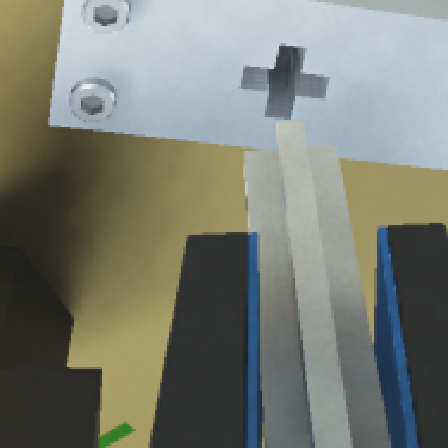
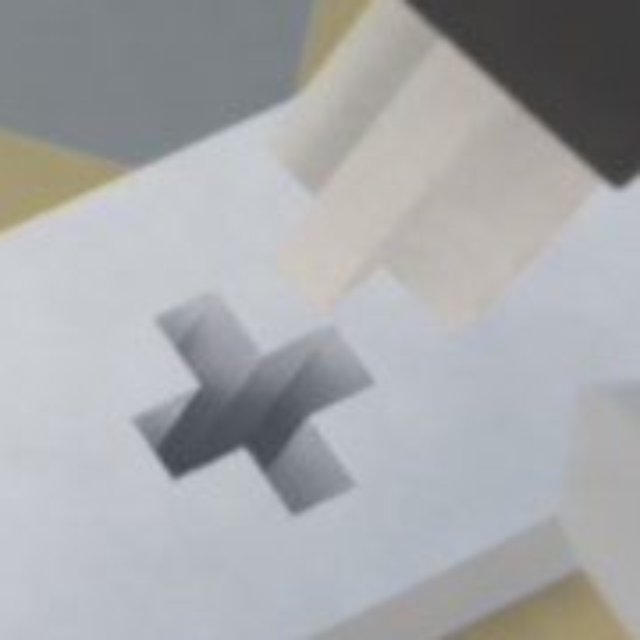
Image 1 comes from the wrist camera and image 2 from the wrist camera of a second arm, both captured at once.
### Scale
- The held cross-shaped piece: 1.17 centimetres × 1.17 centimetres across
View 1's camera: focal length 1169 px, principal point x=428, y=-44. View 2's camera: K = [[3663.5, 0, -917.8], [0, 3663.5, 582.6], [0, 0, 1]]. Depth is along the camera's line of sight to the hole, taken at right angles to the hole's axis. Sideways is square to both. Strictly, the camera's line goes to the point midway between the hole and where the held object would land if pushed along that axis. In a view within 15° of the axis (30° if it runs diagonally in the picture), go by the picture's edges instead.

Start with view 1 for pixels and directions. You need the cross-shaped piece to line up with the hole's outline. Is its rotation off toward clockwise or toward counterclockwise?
It's off toward counterclockwise.
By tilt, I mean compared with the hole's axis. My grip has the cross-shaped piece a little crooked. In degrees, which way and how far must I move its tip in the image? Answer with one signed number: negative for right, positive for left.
-2.0°
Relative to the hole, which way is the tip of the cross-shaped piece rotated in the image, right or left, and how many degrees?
Left, 2.0 degrees
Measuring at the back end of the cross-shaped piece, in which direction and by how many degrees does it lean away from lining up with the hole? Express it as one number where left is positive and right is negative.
-2.0°
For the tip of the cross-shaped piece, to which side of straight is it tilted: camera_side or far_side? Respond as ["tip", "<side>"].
["tip", "camera_side"]
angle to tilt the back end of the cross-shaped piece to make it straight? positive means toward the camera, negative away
+2.3°
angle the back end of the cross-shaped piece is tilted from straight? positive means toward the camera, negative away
-2.3°
